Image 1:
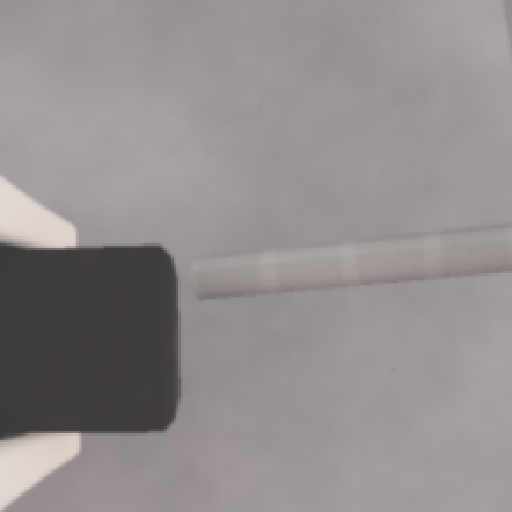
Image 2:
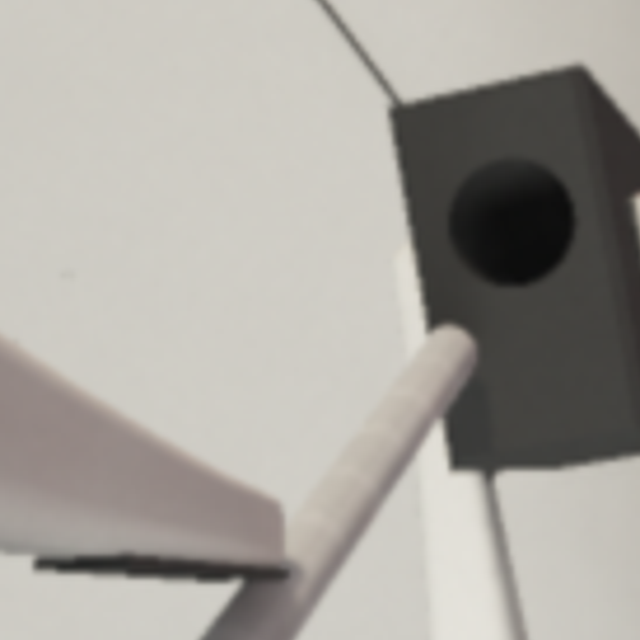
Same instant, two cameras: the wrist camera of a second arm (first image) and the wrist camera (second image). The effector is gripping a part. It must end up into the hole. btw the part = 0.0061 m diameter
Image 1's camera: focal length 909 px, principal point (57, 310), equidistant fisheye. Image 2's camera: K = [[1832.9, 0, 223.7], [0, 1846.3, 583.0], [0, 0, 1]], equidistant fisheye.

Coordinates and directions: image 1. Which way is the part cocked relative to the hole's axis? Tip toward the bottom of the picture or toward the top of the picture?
down

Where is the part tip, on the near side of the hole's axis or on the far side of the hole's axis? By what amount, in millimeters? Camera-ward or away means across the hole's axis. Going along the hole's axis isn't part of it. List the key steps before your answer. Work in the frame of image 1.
Image 1: tip at (198, 277), hole at (177, 341)
Image 2: tip at (450, 353), hole at (511, 222)
Let g be the gap along the axis, d the offset away from image 1's camera, and s the offset downward in image 1
s ≈ -9.3 mm
In image 1 it looks 3.1 mm out along the axis: 1.0 g + 0.02 d = 3.1
In image 2 it looks 16.1 mm across the axis (down is positive): -0.73 d - 0.68 s = 16.1
Solving: g = 3.4 mm, d = -13.4 mm
Answer: 13.4 mm to the near side

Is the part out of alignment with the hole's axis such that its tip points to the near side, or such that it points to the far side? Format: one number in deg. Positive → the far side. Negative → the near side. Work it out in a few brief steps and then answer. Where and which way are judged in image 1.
If it were straight, the part would be seen about 90° from end-on
It's seen about 70° from end-on
Its rear end leans 90 - 70 = 20° to the near side, so its tip points to the far side
Answer: +20
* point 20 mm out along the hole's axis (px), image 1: (305, 339)
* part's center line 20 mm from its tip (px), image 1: (337, 264)
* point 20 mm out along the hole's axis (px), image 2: (470, 198)
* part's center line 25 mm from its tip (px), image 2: (396, 429)
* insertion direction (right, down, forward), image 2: [0.36, -0.06, 0.93]
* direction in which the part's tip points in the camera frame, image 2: [0.32, -0.41, 0.85]
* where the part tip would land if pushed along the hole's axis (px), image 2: (457, 355)
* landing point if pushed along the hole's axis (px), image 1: (174, 278)

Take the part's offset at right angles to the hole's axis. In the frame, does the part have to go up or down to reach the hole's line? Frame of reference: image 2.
It has to go up in the frame.

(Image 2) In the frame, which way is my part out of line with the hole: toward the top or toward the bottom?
bottom

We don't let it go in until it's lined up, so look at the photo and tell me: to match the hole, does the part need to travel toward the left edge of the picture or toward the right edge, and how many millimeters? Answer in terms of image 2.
Toward the right edge, 6.5 mm

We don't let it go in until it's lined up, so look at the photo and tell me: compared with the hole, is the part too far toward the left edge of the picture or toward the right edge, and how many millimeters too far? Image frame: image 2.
Toward the left edge, 6.5 mm
